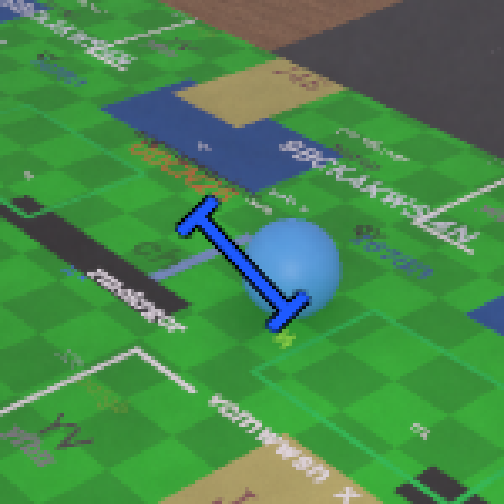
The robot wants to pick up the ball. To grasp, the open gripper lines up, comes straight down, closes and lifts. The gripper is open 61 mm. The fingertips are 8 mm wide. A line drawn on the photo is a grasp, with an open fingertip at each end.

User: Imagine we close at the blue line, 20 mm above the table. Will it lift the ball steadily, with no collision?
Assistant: No.
